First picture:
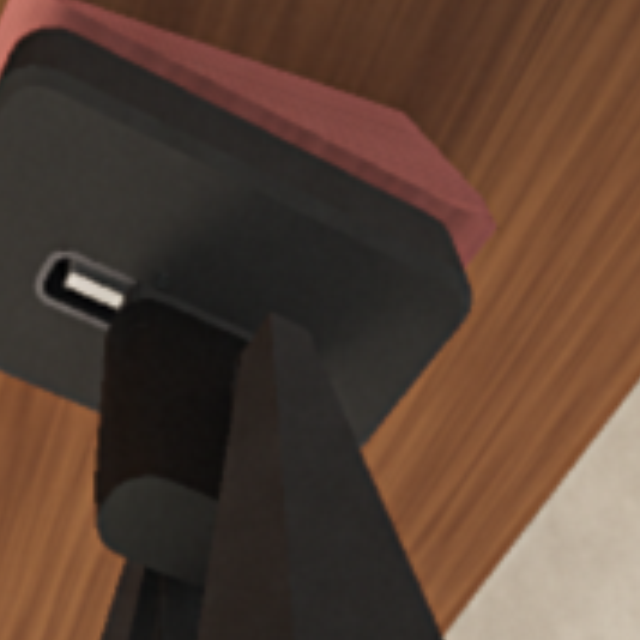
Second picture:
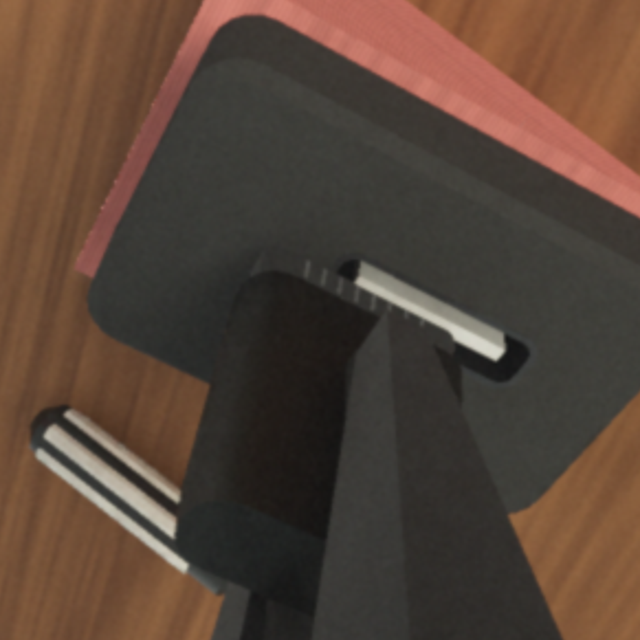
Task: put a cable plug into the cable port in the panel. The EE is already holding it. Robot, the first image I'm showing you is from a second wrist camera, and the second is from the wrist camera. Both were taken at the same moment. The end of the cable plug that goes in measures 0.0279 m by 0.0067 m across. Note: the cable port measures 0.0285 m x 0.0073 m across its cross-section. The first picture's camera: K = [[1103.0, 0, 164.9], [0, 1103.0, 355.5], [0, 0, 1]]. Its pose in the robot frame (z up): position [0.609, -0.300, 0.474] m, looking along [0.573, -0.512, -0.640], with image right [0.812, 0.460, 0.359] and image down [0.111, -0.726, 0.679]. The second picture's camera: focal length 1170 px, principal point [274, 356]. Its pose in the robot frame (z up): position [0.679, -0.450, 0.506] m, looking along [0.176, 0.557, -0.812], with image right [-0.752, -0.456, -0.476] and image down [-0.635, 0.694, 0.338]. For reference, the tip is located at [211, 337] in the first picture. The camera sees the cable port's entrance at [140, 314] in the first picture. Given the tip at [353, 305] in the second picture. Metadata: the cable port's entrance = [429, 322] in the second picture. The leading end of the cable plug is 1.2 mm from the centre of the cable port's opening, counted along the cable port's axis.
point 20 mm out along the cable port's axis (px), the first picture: [133, 399]
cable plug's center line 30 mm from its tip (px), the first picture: [222, 464]
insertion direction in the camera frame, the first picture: [0.03, -0.56, 0.83]
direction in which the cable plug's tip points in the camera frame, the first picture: [-0.01, -0.51, 0.86]
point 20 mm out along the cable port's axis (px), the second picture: [429, 417]
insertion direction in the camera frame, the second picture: [0.10, -0.58, 0.81]
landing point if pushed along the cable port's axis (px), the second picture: [354, 300]
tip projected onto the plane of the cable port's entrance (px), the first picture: [211, 332]
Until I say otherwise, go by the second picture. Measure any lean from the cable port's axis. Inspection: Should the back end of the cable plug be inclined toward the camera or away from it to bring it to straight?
The back end should be inclined 4° toward the camera.
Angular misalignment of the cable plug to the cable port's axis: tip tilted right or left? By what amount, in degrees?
right, 2°
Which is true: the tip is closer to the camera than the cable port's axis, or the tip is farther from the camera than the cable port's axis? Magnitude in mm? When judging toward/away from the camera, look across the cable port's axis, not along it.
closer, 3 mm
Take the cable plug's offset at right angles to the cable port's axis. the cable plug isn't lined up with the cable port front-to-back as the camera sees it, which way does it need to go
back, away from the camera
